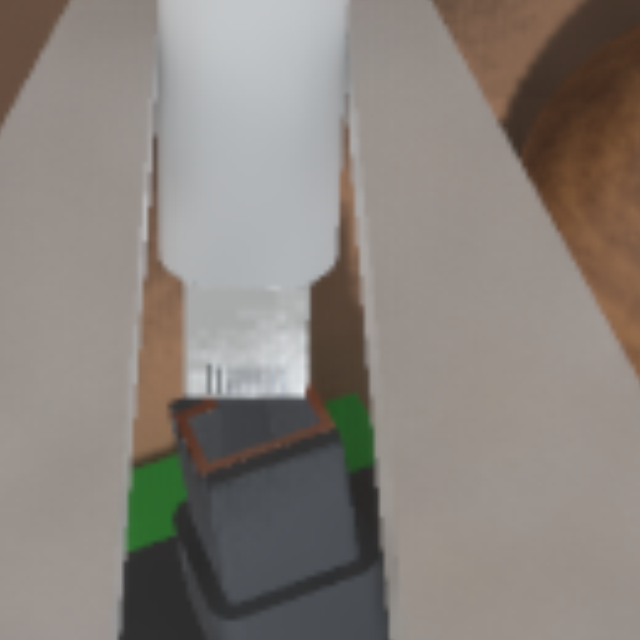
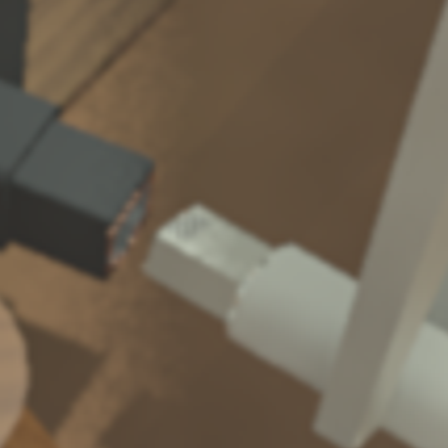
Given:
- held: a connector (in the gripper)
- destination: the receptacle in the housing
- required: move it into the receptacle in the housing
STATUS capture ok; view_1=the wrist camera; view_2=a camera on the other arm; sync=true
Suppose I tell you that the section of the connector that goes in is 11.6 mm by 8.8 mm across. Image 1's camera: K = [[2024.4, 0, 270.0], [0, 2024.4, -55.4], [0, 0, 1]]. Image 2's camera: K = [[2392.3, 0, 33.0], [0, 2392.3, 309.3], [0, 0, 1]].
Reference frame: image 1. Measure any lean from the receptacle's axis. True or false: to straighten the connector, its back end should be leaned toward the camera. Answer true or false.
true

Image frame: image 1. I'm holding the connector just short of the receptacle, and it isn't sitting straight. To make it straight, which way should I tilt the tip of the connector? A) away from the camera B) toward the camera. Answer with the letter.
A

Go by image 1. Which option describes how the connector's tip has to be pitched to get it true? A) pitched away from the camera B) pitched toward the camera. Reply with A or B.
A

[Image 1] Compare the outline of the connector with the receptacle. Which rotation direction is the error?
Clockwise

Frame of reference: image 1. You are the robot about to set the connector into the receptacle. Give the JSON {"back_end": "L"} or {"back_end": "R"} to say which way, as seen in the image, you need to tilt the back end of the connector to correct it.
{"back_end": "L"}

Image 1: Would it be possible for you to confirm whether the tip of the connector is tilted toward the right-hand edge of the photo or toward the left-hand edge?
It is tilted toward the left-hand edge.
